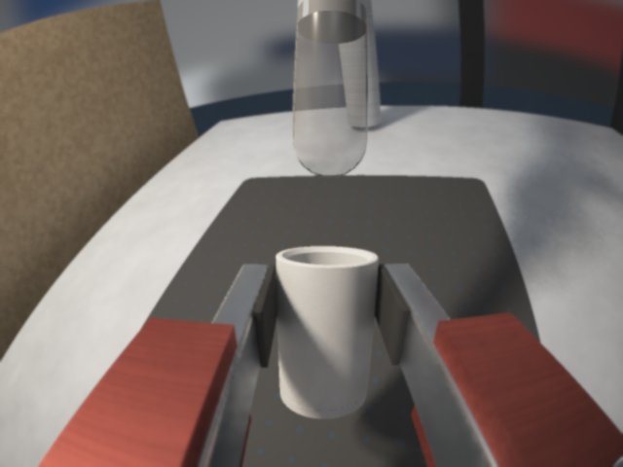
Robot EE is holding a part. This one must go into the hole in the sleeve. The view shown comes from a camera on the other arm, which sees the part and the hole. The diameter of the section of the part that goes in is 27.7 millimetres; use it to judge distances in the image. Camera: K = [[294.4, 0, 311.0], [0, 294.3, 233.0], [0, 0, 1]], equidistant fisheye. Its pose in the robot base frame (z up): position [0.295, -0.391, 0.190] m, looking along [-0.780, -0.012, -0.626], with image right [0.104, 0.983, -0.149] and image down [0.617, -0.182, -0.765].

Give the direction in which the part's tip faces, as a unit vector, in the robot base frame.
[0.48, -0.21, -0.85]
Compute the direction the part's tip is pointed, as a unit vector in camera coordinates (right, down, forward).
[-0.03, 0.99, 0.16]
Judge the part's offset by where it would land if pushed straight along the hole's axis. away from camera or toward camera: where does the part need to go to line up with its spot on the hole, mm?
toward camera, 2.9 mm
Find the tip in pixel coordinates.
(328, 176)
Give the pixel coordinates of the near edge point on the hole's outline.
(327, 263)
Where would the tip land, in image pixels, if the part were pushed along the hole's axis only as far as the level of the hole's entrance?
(327, 253)
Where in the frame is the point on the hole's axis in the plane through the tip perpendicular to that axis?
(328, 176)
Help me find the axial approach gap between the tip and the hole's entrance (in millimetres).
28.4 mm
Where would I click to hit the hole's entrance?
(327, 254)
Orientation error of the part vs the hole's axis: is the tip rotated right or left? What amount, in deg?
left, 1°
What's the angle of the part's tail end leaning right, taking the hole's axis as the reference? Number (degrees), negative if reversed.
1
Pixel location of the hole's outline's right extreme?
(367, 255)
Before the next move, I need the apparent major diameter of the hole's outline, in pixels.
81 px
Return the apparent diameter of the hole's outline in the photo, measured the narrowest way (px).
16 px
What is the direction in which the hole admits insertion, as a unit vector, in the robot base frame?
[0.52, -0.19, -0.83]
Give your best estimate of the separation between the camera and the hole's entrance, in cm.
10.8 cm
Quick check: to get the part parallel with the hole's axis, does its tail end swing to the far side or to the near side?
far side
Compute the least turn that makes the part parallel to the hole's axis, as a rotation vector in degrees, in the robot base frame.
[1, -2, 1]
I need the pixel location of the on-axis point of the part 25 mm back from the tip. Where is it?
(330, 111)
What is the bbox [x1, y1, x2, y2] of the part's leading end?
[321, 176, 336, 177]
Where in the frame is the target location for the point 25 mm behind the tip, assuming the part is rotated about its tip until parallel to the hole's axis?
(329, 111)
